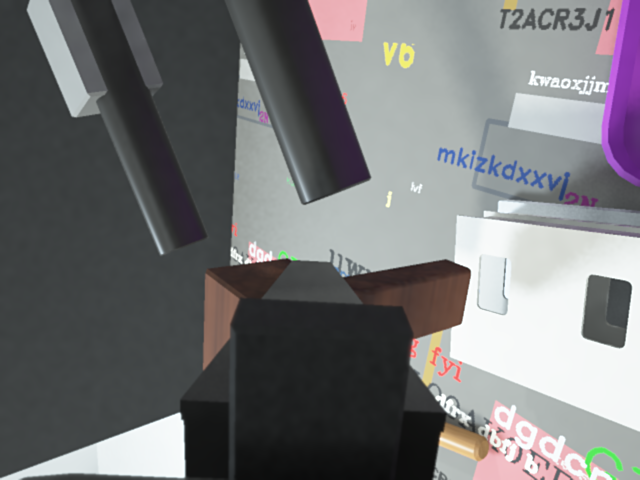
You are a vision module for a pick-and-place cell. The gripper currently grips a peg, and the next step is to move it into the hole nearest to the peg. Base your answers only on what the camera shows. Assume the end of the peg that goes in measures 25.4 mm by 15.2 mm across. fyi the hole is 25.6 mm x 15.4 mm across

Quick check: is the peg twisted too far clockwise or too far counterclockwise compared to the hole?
clockwise
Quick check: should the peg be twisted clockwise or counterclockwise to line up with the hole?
counterclockwise
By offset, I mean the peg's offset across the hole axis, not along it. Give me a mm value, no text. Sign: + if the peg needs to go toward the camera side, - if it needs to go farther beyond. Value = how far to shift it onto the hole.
4.2
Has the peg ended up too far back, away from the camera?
Yes
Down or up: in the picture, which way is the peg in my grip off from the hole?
up
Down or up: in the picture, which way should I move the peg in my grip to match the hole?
down
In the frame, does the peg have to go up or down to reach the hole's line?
It has to go down in the frame.
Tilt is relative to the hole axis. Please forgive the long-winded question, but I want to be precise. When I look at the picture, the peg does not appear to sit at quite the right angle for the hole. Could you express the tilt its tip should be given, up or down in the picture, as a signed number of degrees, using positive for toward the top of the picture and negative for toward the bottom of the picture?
+3°
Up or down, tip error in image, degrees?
Down 3°
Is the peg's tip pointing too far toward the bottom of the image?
Yes
